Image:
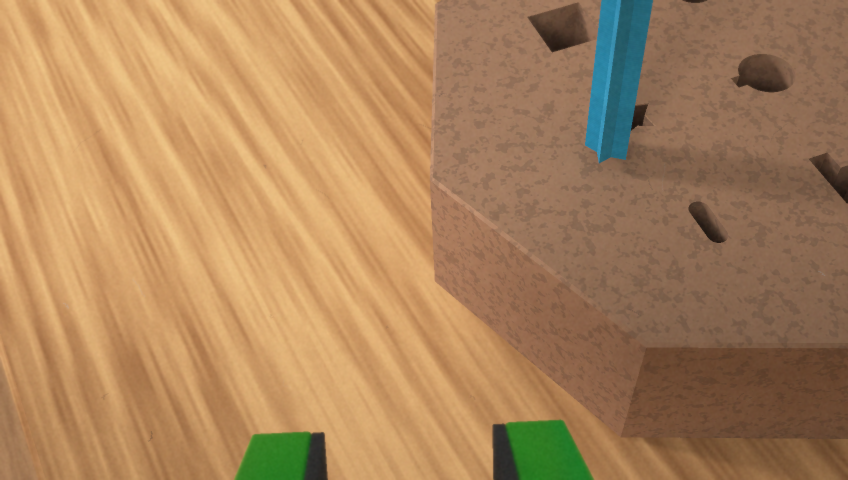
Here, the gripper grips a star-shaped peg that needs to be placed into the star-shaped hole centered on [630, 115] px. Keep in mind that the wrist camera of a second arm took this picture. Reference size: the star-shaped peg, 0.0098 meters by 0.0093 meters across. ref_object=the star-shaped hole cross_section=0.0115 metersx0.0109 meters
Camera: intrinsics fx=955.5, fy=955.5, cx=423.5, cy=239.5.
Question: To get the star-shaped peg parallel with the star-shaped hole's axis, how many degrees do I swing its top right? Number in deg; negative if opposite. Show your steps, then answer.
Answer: Leading end at (607, 148)
30 mm back along its center line: (621, 51)
If it were straight, that would be at (625, 45)
The difference has a component of 2.3 px left
At about 5.11 px/mm, that's 2.3 / 5.11 = 0.5 mm
Its top leans asin(0.5 / 30) = 1° that way, so its leading end points right
Final answer: 1
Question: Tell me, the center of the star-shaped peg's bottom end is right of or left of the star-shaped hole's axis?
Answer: Left
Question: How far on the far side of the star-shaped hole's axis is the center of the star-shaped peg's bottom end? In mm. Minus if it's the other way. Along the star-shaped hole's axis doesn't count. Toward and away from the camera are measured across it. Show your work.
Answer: Leading end at (607, 148), star-shaped hole at (630, 115)
Gap along the axis ≈ 2.4 mm
Pushed straight in, it lands at (606, 155)
Its miss has a component of 43.2 px toward the camera
Scale that way ≈ 3.15 px/mm
Offset = 43.2 / 3.15 = 13.7 mm
Final answer: -13.7
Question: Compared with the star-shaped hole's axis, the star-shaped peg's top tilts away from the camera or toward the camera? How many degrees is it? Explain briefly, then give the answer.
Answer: Leading end at (607, 148)
30 mm back along its center line: (621, 51)
If it were straight, that would be at (625, 45)
The difference has a component of 5.4 px toward the camera
At about 3.38 px/mm, that's 5.4 / 3.38 = 1.6 mm
Its top leans asin(1.6 / 30) = 3° that way, so its leading end points away from the camera
Final answer: 3 deg toward
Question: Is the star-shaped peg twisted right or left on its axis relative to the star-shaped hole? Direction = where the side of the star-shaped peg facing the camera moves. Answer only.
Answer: Left
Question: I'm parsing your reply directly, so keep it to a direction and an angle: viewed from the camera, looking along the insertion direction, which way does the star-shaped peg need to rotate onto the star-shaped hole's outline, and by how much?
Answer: counterclockwise 14°
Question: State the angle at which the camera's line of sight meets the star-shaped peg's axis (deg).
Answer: 40
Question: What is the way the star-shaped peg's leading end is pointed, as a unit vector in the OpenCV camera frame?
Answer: [0.06, 0.57, 0.82]
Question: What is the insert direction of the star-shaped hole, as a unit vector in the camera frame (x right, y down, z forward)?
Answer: [0.04, 0.61, 0.80]
